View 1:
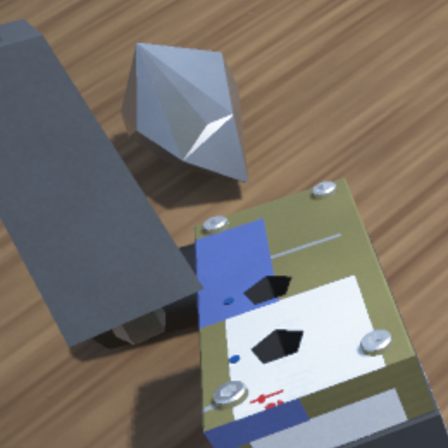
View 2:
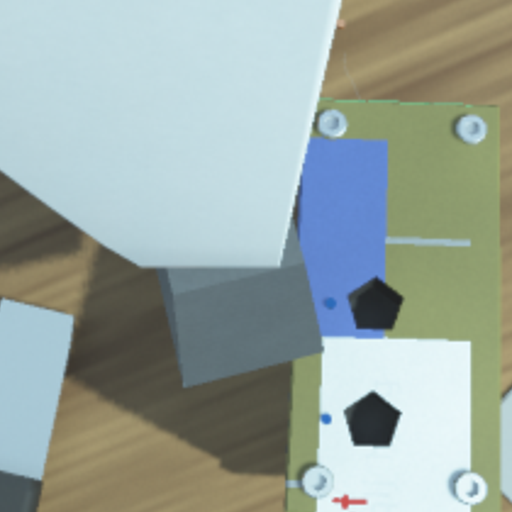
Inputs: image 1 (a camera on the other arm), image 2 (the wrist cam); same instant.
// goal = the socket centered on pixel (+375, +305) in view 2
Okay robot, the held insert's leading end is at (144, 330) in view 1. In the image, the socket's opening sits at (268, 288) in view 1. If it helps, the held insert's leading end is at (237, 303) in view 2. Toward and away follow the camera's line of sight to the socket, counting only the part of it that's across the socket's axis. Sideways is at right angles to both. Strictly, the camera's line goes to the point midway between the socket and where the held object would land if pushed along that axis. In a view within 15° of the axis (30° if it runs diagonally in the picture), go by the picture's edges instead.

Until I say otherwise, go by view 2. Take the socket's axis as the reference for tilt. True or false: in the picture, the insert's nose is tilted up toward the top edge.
False
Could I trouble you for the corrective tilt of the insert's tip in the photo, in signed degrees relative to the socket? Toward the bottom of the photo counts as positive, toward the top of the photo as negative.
-2.5°
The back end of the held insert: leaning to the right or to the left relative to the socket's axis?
Right
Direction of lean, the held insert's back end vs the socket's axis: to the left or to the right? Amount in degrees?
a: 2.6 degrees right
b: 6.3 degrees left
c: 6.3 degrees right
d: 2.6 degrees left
a
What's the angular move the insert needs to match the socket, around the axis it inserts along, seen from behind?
17.2 degrees clockwise
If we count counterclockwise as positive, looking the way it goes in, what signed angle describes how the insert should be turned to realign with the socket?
-17.2°
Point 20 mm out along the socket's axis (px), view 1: (223, 200)
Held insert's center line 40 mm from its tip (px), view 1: (26, 128)
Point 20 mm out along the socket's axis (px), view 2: (383, 283)
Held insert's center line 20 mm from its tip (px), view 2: (232, 275)
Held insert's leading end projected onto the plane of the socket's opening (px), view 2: (237, 303)
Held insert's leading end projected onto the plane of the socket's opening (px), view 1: (145, 331)
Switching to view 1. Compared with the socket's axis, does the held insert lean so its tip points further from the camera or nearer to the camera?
Nearer
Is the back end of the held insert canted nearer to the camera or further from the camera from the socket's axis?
Further
